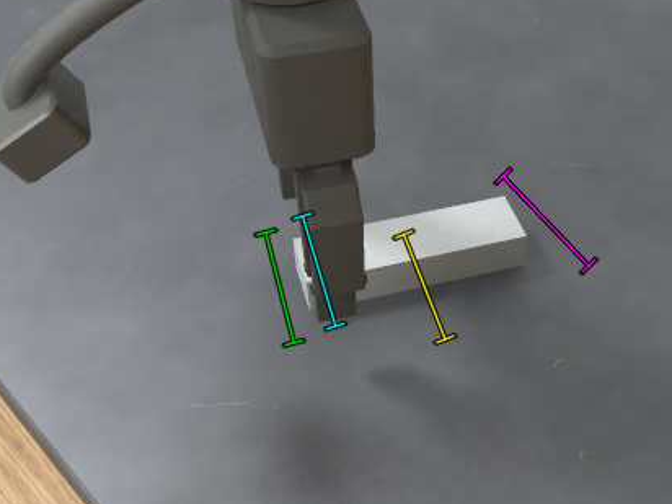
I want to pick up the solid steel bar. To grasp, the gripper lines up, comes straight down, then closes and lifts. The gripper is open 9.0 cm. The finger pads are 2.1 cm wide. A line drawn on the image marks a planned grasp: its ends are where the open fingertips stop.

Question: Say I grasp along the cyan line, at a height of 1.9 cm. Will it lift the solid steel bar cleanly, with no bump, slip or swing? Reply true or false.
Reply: false
